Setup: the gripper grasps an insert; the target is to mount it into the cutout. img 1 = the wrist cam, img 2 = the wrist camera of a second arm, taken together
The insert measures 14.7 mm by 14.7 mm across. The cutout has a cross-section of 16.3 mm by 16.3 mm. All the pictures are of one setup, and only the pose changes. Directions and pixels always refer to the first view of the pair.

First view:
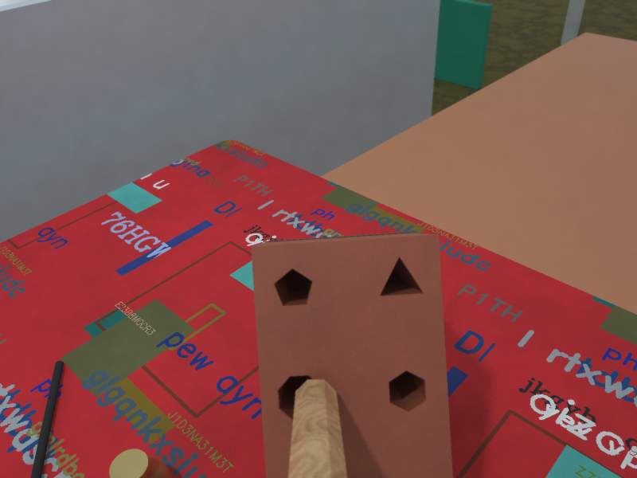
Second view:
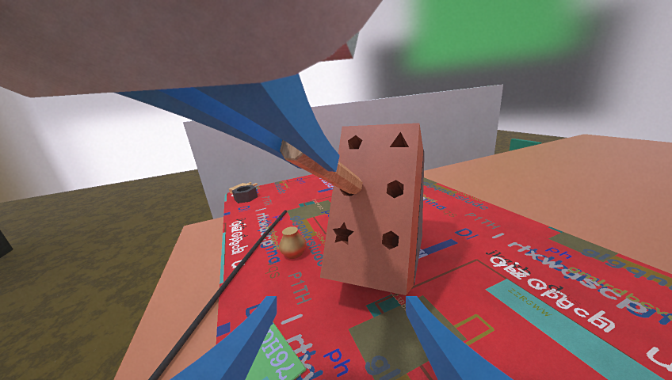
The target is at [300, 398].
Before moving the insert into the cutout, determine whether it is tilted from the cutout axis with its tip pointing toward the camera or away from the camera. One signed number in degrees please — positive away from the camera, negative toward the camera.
-2.5

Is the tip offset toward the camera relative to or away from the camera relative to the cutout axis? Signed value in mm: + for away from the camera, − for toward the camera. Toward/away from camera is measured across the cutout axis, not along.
-1

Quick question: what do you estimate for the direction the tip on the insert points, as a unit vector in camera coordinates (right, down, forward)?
[-0.01, -0.06, 1.00]

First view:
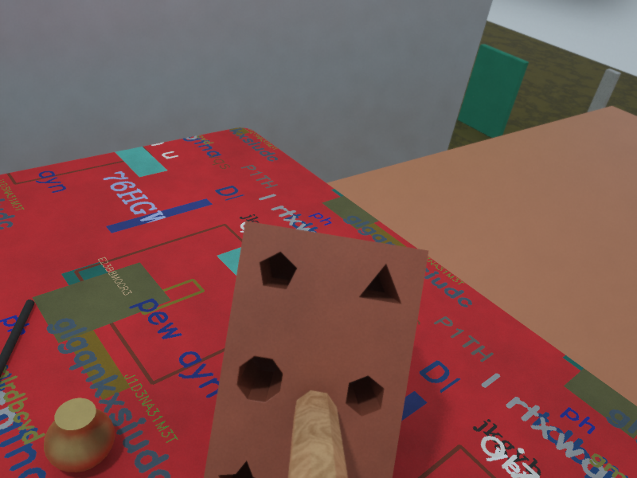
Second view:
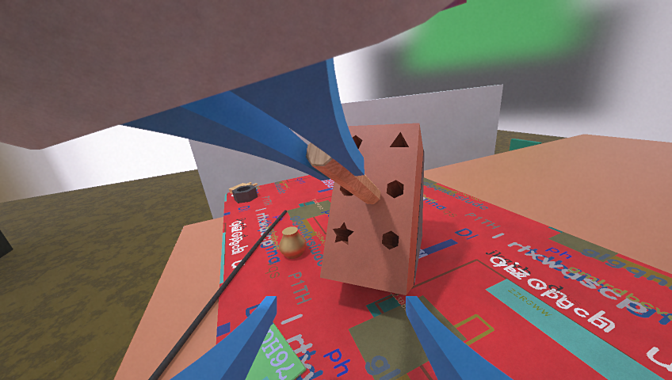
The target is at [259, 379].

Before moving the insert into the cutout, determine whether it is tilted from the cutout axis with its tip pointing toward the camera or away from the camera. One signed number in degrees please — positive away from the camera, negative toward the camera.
0.0

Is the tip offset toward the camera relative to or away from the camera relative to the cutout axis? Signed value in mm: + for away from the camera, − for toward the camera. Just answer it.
7

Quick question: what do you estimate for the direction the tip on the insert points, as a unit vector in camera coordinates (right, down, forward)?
[-0.01, 0.00, 1.00]

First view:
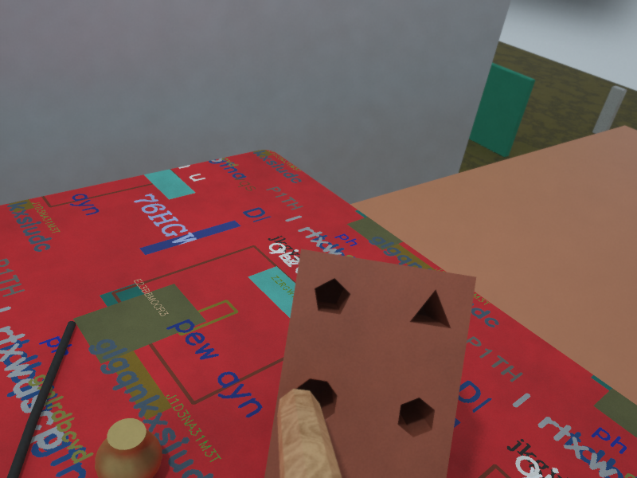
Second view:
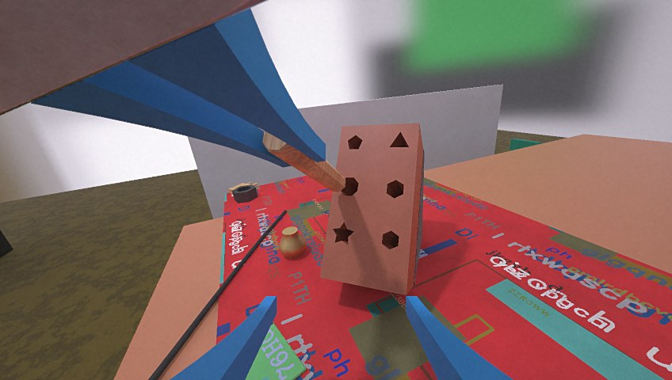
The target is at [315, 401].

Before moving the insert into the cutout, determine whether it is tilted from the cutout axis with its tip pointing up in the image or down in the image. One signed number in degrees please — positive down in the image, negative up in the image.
-2.3

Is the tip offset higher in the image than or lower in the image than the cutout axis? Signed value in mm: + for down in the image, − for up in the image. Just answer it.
0

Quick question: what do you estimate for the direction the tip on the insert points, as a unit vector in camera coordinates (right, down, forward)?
[-0.09, -0.01, 1.00]

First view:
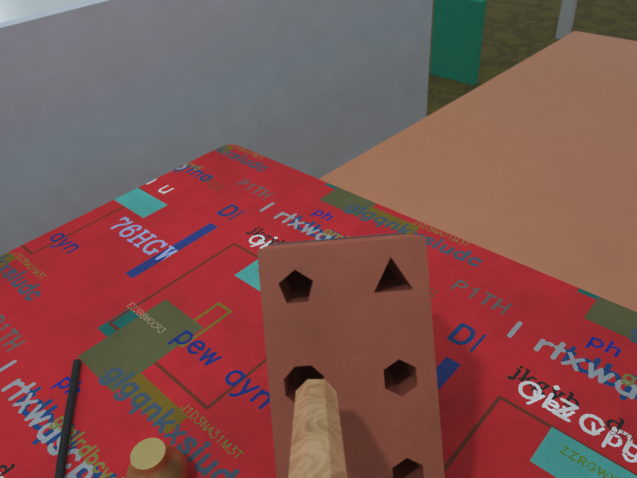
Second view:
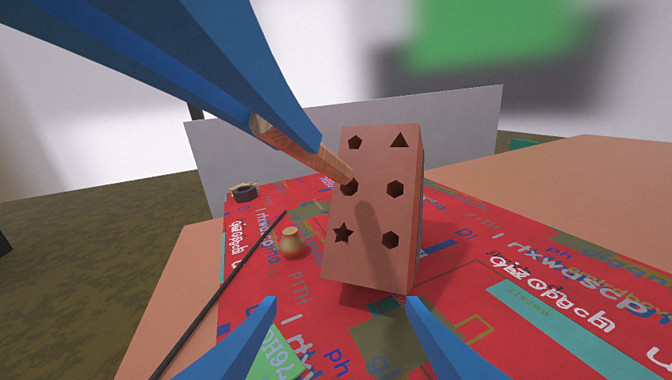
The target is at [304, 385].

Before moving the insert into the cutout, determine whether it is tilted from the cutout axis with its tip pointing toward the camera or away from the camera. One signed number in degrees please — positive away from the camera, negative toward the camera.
-2.4

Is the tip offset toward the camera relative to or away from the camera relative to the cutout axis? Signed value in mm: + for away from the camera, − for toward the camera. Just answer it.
-3

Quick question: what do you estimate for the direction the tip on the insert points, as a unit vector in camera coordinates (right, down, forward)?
[-0.01, -0.07, 1.00]
